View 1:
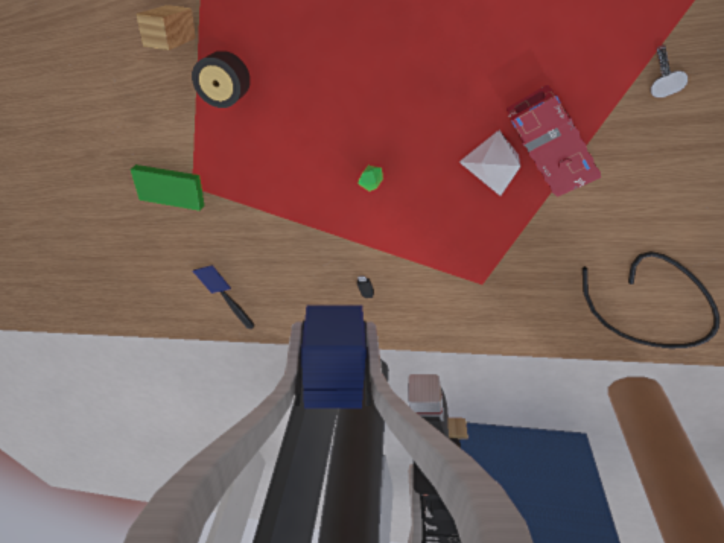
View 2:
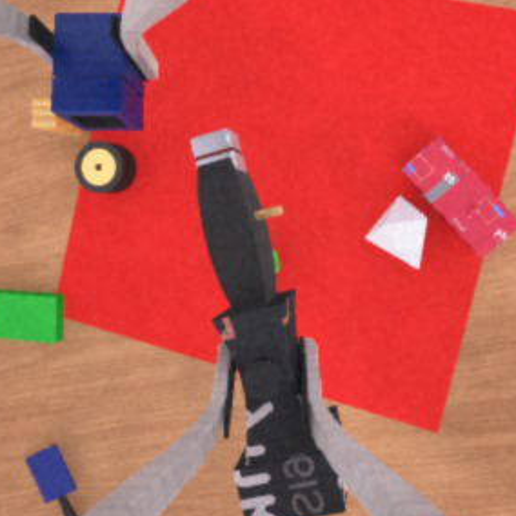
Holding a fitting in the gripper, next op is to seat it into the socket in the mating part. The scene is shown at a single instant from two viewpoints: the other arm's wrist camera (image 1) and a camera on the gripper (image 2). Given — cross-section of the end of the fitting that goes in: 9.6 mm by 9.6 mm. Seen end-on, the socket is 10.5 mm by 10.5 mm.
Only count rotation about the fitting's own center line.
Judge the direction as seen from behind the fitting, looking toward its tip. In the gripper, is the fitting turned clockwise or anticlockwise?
anticlockwise
